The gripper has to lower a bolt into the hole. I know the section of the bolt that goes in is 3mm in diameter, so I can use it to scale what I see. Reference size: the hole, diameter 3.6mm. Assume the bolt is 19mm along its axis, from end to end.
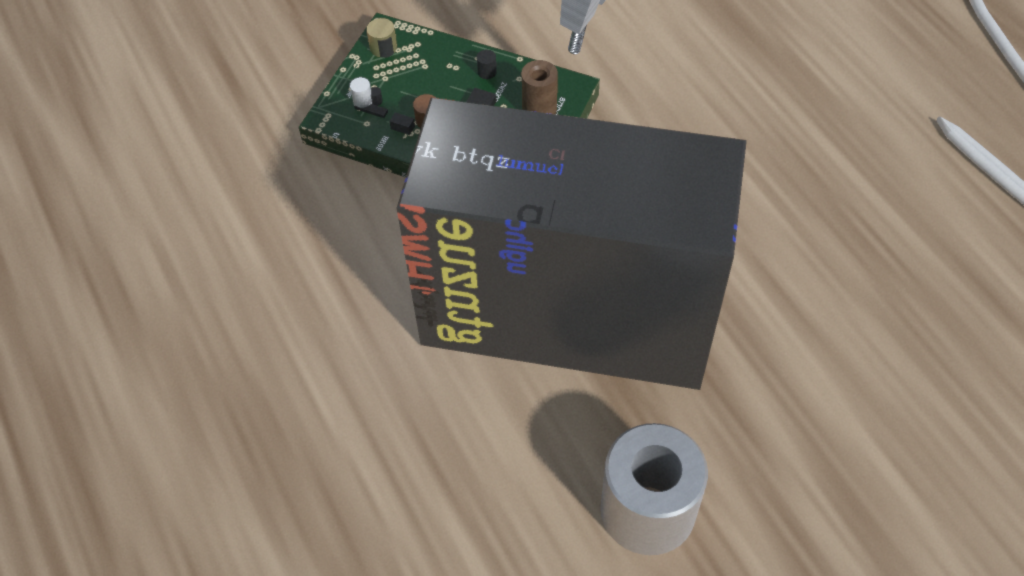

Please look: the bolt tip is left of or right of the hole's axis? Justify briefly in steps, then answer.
Leading end at (574, 49), hole at (539, 73)
Gap along the axis ≈ 1.4 mm
Pushed straight in, it lands at (573, 54)
Its miss has a component of 34.0 px right
Scale that way ≈ 4.31 px/mm
Offset = 34.0 / 4.31 = 7.9 mm
So: right

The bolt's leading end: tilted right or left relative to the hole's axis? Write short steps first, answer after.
Leading end at (574, 49)
10 mm back along its center line: (581, 20)
If it were straight, that would be at (575, 18)
The difference has a component of 6.0 px right
At about 4.46 px/mm, that's 6.0 / 4.46 = 1.3 mm
Its back end leans asin(1.3 / 10) = 7° that way, so its leading end points left
So: left

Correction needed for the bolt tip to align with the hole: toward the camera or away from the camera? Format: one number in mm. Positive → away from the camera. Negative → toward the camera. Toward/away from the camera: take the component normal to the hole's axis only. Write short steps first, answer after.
Leading end at (574, 49), hole at (539, 73)
Gap along the axis ≈ 1.4 mm
Pushed straight in, it lands at (573, 54)
Its miss has a component of 19.3 px away from the camera
Scale that way ≈ 3.17 px/mm
Offset = 19.3 / 3.17 = 6.1 mm
So: -6.1

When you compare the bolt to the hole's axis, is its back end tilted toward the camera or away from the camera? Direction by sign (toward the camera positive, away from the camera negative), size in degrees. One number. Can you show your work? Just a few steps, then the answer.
Leading end at (574, 49)
10 mm back along its center line: (581, 20)
If it were straight, that would be at (575, 18)
The difference has a component of 2.4 px toward the camera
At about 3.18 px/mm, that's 2.4 / 3.18 = 0.8 mm
Its back end leans asin(0.8 / 10) = 5° that way, so its leading end points away from the camera
So: +5
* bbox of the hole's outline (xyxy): [531, 67, 547, 79]
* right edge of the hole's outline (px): (547, 73)
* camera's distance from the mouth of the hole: 26.9 cm
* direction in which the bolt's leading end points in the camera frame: [-0.11, 0.47, 0.88]
